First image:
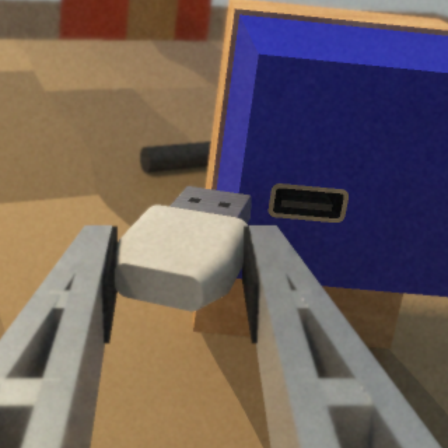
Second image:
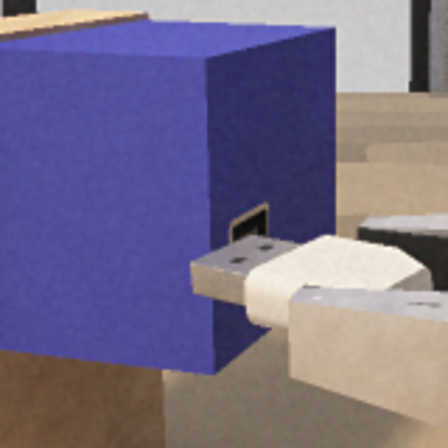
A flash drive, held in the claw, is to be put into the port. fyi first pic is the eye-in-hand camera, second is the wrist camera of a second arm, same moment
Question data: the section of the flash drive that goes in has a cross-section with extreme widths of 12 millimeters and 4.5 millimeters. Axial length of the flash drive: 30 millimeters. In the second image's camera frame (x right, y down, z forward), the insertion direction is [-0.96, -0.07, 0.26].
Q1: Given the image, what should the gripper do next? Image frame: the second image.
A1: Swing the flash drive's rear end 4.6 deg toward the top of the picture and 19.5 deg further from the camera, pivoting on its leading end. Turn it 5.9 deg clockwise, as seen from its rear end. Move the flash drive 4.4 mm toward the top of the picture and 16.5 mm further from the camera. Then guide it straight in.
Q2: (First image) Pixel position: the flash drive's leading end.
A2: [218, 201]
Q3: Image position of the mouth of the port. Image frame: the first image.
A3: [308, 203]
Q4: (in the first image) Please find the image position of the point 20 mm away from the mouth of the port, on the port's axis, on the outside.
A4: [333, 263]
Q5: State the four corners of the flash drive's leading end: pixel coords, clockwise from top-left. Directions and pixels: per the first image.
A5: [187, 185], [251, 194], [250, 218], [186, 208]
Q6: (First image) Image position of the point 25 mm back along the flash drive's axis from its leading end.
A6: [169, 270]
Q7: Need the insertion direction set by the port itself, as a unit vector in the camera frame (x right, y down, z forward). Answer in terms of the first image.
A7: [0.00, -0.29, 0.96]
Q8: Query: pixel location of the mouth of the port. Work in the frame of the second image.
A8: [249, 234]
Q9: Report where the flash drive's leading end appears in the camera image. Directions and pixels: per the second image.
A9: [223, 263]
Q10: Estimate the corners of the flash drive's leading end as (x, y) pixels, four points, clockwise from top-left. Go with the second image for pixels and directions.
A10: [188, 261], [252, 233], [255, 264], [192, 294]
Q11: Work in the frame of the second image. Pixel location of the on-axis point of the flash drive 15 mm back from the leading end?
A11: [308, 281]
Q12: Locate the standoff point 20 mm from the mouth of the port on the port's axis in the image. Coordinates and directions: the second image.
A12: [378, 245]
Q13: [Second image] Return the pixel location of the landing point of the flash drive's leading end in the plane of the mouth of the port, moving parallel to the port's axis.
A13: [197, 261]
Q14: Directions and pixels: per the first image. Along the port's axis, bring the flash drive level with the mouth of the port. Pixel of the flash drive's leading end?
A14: [217, 192]
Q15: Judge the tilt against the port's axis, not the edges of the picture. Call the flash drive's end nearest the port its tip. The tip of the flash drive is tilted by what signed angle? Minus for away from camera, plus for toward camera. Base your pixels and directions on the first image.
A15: -8.7°
